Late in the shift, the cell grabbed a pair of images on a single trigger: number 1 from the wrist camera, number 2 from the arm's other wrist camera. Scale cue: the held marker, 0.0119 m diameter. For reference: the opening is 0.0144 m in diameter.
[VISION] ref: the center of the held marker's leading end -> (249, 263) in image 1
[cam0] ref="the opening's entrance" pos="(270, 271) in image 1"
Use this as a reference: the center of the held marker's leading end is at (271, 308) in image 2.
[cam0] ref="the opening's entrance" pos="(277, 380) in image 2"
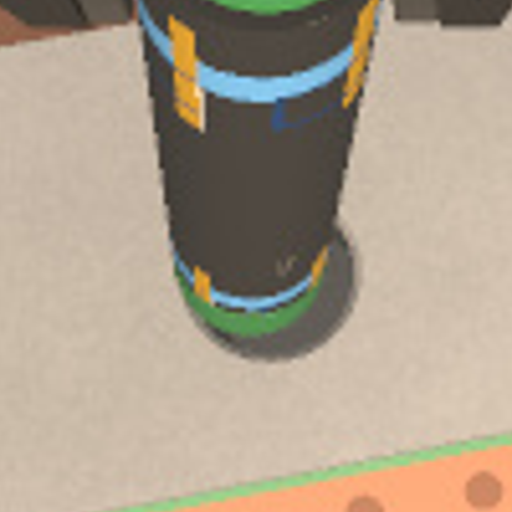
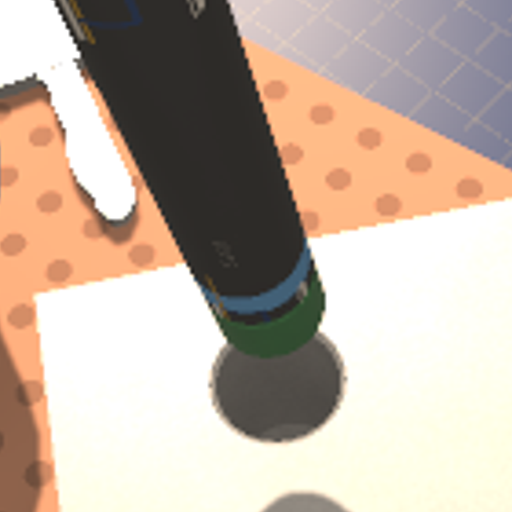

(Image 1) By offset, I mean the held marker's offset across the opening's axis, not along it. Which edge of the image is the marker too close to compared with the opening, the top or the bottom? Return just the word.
bottom
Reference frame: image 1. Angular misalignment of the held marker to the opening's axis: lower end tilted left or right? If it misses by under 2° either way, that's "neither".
Left
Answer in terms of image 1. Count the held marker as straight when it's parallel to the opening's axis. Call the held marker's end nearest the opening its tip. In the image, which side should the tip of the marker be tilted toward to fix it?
Right
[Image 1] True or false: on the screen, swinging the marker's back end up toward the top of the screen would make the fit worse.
True
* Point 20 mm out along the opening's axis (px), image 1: (251, 249)
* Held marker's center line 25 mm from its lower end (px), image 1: (252, 193)
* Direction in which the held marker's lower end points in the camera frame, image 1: [-0.15, 0.15, 0.98]
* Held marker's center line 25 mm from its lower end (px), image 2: (228, 205)
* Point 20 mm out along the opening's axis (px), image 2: (264, 296)
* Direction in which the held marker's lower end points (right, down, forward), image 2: [0.15, 0.47, 0.87]
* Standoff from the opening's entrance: 16 mm
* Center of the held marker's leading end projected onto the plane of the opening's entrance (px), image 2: (281, 374)
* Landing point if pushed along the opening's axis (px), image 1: (264, 279)
